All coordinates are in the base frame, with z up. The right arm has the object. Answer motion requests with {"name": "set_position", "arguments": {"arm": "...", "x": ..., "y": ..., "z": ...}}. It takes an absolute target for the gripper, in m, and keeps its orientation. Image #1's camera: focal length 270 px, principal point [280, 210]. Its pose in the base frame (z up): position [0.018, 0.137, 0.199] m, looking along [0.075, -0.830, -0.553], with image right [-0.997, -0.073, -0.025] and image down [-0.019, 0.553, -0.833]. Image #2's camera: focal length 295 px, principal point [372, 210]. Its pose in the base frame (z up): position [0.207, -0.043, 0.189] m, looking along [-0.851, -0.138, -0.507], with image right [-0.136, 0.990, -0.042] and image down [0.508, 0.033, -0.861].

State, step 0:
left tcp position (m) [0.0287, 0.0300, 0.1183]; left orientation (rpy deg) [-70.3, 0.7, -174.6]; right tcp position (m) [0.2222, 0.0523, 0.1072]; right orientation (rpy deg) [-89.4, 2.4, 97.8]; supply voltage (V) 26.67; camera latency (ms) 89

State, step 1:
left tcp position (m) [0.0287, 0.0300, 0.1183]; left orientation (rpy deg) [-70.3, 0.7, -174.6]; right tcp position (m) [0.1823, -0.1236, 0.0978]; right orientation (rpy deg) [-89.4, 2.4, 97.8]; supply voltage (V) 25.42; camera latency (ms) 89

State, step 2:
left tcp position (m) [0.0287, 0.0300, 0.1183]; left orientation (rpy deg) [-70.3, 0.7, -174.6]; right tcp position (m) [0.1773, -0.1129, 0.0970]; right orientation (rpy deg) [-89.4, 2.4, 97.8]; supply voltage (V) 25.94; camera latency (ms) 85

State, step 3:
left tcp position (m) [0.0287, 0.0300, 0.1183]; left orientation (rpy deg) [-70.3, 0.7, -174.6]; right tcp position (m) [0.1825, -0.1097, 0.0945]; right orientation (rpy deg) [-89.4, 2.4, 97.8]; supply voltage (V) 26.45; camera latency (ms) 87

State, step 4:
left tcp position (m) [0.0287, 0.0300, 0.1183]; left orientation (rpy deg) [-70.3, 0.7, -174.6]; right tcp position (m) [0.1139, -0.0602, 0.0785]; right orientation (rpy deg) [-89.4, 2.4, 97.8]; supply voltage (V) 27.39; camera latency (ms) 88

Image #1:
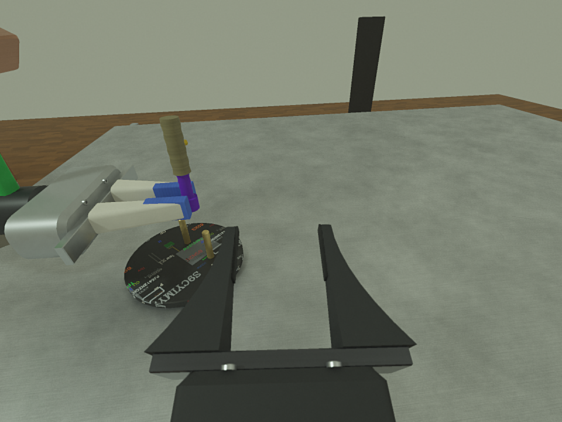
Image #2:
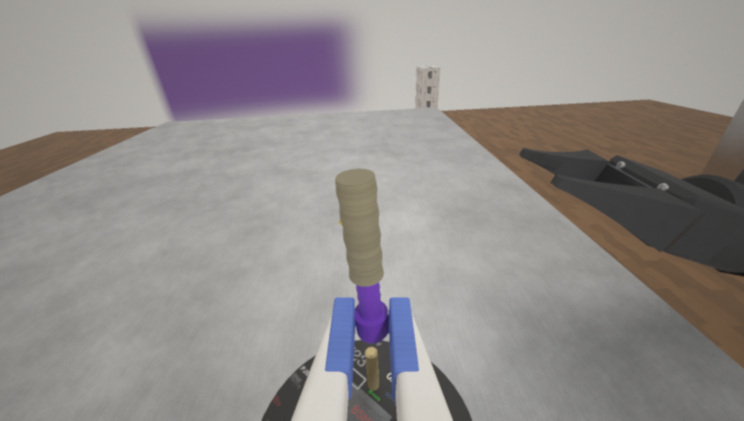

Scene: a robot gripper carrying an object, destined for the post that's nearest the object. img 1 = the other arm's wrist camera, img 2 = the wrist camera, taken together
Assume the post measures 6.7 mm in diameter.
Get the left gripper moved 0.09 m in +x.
{"name": "set_position", "arguments": {"arm": "left", "x": 0.1187, "y": 0.0300, "z": 0.1183}}
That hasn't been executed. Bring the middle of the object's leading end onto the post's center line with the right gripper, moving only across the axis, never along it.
{"name": "set_position", "arguments": {"arm": "right", "x": 0.1070, "y": -0.0632, "z": 0.0785}}
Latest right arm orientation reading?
[-89.4, 2.4, 97.8]
